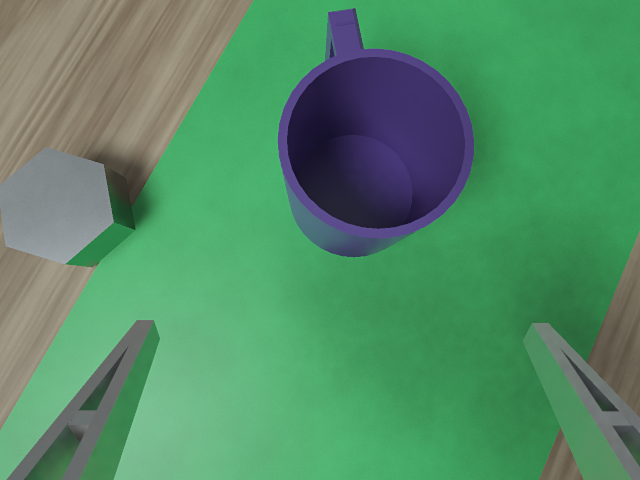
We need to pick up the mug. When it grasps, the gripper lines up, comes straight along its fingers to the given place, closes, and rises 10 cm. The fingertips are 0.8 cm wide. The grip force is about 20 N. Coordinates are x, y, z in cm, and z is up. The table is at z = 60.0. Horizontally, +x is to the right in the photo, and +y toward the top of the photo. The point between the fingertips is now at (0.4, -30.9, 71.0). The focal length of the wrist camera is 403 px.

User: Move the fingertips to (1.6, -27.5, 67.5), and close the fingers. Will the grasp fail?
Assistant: Yes
